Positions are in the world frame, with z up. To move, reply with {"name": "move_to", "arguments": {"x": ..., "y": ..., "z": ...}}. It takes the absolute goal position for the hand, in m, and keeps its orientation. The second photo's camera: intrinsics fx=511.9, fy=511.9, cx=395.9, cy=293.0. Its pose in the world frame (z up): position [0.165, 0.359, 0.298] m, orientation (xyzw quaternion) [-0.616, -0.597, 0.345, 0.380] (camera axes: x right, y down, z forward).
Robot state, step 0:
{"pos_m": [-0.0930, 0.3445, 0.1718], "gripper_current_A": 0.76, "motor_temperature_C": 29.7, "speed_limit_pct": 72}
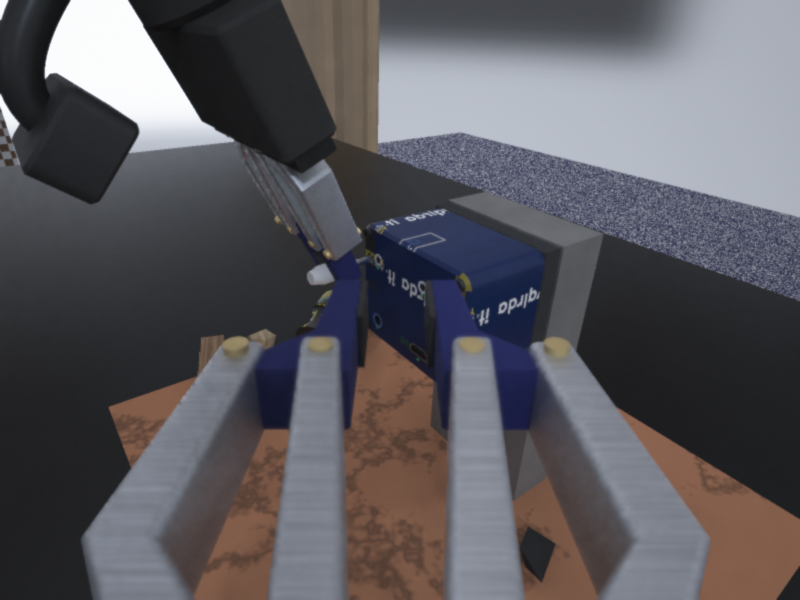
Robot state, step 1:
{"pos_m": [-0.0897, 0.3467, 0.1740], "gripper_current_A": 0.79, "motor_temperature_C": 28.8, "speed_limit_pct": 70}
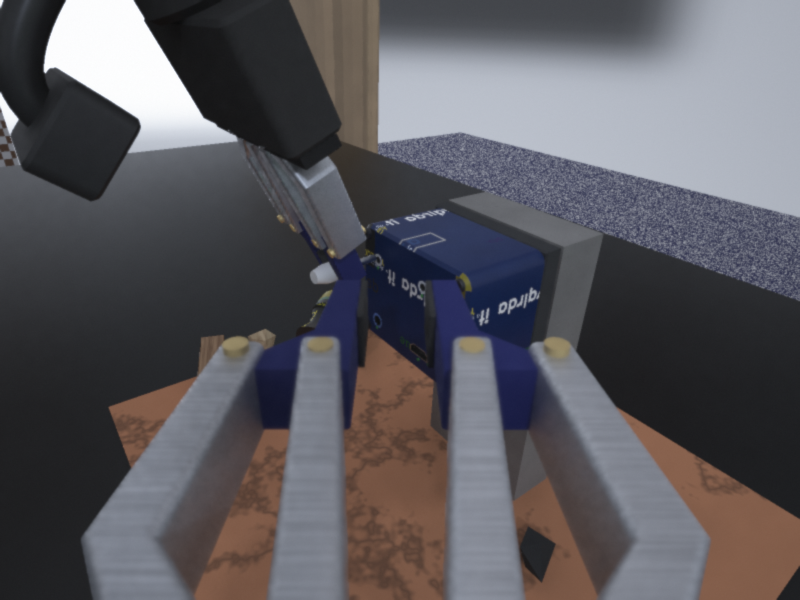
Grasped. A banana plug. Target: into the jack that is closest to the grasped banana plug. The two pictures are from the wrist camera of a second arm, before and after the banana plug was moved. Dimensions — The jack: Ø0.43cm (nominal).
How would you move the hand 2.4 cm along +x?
{"name": "move_to", "arguments": {"x": -0.0657, "y": 0.3467, "z": 0.1740}}
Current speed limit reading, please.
70%
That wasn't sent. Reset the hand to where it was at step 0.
{"name": "move_to", "arguments": {"x": -0.0930, "y": 0.3445, "z": 0.1718}}
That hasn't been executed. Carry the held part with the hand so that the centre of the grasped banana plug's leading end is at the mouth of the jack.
{"name": "move_to", "arguments": {"x": -0.0921, "y": 0.3488, "z": 0.1713}}
